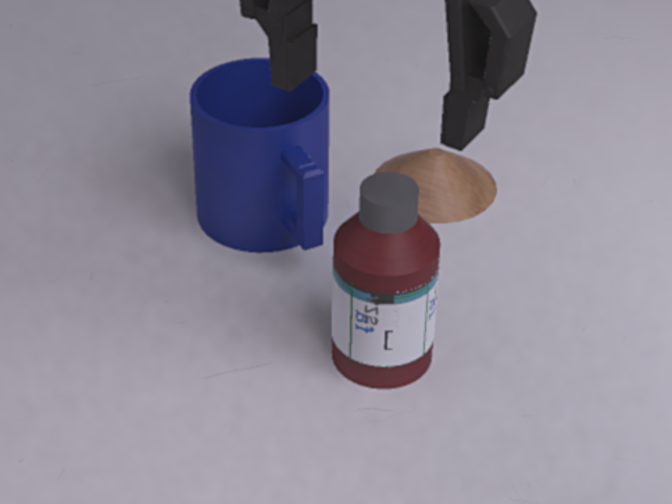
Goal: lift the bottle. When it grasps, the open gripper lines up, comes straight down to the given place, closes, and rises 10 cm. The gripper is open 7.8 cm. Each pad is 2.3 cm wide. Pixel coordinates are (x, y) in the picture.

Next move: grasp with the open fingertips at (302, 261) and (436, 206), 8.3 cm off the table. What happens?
It's held firmly, and lifts cleanly.
